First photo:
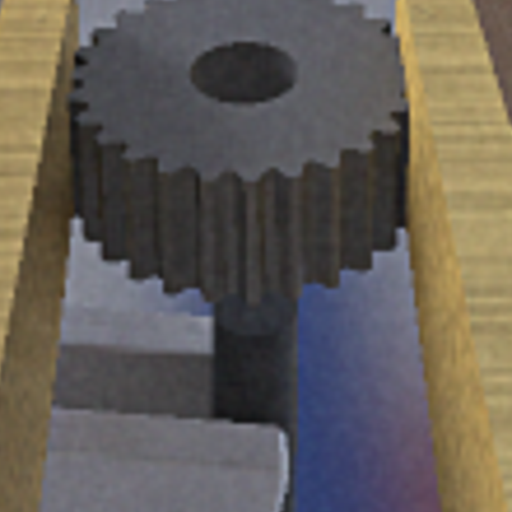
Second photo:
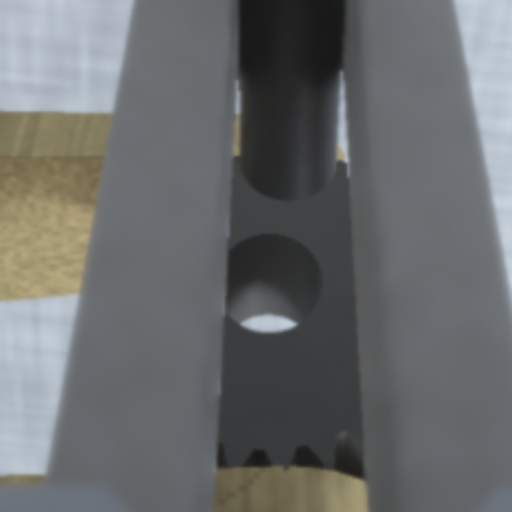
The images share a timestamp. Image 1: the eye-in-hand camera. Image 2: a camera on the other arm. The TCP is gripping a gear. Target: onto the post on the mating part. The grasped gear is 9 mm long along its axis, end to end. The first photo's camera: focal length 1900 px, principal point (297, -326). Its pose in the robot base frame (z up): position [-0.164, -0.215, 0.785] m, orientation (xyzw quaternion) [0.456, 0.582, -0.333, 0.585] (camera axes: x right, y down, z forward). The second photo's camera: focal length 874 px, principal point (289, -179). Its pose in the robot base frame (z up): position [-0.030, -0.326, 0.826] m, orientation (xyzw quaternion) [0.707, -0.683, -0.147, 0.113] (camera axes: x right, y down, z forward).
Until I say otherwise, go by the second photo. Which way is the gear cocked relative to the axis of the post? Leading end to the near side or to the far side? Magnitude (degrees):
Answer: Far side, 1°
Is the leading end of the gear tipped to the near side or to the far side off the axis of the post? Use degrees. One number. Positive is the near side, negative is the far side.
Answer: -1
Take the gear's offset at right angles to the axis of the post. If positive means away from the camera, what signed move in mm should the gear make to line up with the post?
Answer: +0.7 mm
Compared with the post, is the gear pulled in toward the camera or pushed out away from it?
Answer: Pulled in
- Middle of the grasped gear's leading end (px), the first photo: (245, 188)
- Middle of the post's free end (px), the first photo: (254, 305)
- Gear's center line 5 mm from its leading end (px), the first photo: (245, 127)
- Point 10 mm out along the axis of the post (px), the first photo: (254, 190)
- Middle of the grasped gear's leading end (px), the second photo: (269, 280)
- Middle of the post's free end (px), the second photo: (288, 159)
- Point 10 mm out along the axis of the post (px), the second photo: (285, 261)
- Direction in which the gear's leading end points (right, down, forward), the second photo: [0.02, -0.89, -0.45]
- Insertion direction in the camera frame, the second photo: [0.02, -0.89, -0.46]
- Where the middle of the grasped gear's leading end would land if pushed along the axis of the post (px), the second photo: (270, 168)
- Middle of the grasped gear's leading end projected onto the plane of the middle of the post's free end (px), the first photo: (246, 316)
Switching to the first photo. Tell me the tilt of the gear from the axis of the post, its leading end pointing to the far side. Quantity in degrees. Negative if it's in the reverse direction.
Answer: 0
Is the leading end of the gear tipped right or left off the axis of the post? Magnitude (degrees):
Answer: Right, 1°
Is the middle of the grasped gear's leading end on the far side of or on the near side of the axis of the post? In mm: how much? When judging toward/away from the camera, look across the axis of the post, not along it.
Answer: Near side, 1.2 mm
